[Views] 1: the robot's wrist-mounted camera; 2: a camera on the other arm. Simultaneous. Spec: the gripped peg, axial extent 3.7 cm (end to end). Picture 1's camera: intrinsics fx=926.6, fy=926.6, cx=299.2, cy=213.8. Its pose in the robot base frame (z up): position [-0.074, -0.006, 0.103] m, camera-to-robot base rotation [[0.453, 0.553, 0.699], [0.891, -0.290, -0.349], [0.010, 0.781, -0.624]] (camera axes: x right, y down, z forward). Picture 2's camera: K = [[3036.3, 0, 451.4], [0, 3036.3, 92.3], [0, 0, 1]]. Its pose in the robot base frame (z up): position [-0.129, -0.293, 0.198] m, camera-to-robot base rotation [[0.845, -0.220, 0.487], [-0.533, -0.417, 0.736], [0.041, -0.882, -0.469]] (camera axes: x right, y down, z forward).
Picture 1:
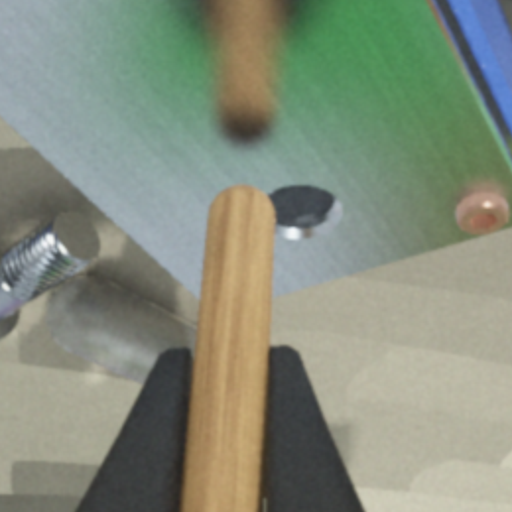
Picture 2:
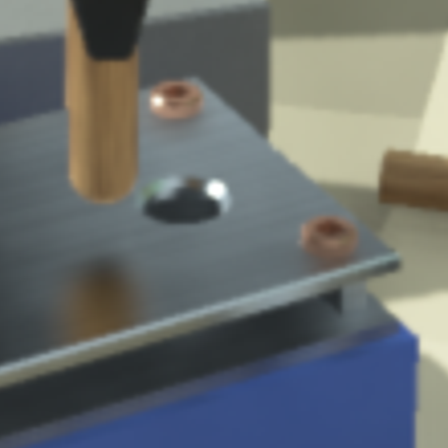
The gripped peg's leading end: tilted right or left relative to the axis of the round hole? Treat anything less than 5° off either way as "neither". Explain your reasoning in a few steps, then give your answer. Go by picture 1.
Leading end at (243, 192)
30 mm back along its center line: (225, 457)
If it were straight, that would be at (233, 456)
The difference has a component of 8.4 px left
At about 11.48 px/mm, that's 8.4 / 11.48 = 0.7 mm
Its back end leans asin(0.7 / 30) = 1° that way, so its leading end points right
Answer: neither
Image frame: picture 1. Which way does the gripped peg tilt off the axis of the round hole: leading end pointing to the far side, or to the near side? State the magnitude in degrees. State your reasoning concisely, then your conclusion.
Leading end at (243, 192)
30 mm back along its center line: (225, 457)
If it were straight, that would be at (233, 456)
The difference has a component of 1.2 px to the far side
At about 4.82 px/mm, that's 1.2 / 4.82 = 0.2 mm
Its back end leans asin(0.2 / 30) = 0° that way
Answer: 0°
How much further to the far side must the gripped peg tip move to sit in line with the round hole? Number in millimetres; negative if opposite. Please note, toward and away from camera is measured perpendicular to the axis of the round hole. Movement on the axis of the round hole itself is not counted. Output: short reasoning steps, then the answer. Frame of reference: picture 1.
Picture 1: leading end at (243, 192), round hole at (299, 212)
Picture 2: leading end at (103, 198), round hole at (183, 200)
Let g be the gap along the axis, d the offset away from picture 1's camera, and s the offset to the right in picture 1
s ≈ -6.3 mm
In picture 1 it looks -2.2 mm out along the axis: 0.78 g + 0.63 d + 0.02 s = -2.2
In picture 2 it looks -8.2 mm across the axis (right is positive): 1.0 d + 0.02 s = -8.2
Solving: g = 3.9 mm, d = -8.1 mm
Answer: 8.1
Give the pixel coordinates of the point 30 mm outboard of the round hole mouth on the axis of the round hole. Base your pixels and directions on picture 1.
(302, 454)
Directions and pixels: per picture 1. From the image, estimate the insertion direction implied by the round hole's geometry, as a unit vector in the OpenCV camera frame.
[-0.01, -0.78, 0.62]
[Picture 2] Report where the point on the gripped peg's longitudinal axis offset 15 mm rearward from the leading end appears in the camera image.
(103, 72)
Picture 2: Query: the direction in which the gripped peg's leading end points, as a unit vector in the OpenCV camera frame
[-0.05, 0.87, 0.49]
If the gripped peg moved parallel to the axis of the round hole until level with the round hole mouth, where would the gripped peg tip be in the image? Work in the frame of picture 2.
(104, 230)
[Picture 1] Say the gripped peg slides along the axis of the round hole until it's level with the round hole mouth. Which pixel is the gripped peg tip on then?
(244, 165)
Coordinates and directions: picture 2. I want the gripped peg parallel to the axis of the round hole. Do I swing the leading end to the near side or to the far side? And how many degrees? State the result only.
Near side, 1°
